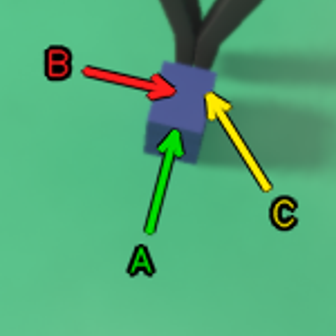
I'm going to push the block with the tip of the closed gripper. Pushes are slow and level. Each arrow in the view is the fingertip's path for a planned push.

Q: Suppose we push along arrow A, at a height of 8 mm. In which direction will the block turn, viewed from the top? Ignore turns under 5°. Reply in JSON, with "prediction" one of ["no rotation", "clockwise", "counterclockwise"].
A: {"prediction": "no rotation"}

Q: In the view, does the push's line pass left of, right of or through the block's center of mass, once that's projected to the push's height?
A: Through it

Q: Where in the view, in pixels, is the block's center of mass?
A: (179, 113)

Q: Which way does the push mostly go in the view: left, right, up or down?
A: up

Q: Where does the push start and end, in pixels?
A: From (149, 230) to (175, 133)
